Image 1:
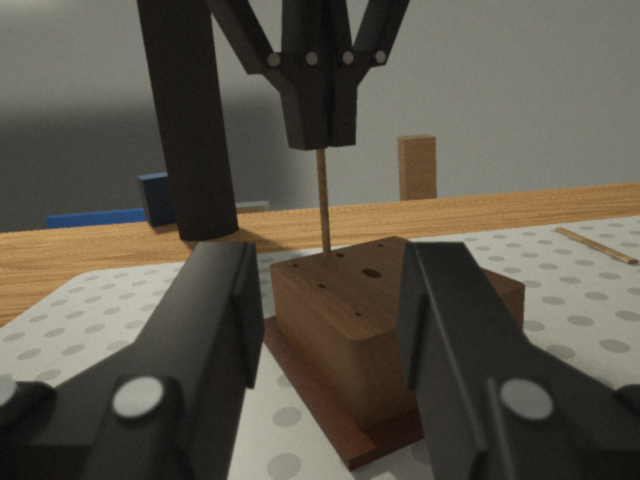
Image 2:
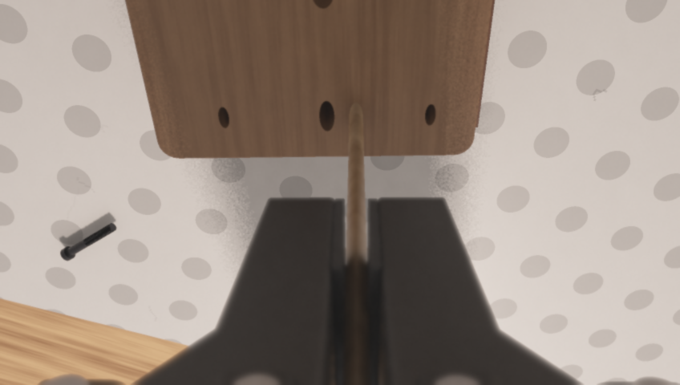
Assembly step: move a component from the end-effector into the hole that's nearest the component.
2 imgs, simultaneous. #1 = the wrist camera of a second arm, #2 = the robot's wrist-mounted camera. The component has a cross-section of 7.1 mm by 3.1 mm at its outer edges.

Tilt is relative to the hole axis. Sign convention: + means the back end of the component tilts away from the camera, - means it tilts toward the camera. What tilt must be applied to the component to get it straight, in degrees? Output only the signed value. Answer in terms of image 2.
+2
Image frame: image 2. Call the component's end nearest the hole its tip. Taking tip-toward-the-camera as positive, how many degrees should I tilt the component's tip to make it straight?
2 degrees
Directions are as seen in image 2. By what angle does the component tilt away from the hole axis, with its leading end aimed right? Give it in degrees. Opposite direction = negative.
1
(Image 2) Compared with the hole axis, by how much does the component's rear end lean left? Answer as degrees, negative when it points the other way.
1
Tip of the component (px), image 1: x=327, y=257
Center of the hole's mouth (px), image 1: x=339, y=255
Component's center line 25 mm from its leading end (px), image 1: x=324, y=206
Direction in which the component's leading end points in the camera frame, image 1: [0.07, 0.95, 0.31]
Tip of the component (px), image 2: x=356, y=117
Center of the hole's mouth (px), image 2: x=326, y=116
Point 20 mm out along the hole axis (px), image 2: x=324, y=161
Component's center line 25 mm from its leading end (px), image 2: x=356, y=172
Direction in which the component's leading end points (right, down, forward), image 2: [0.02, -0.53, 0.85]
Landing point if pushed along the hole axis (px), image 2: x=356, y=117
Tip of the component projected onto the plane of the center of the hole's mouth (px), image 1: x=327, y=258
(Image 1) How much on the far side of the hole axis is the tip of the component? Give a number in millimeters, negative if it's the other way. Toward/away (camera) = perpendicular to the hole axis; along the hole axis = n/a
-2
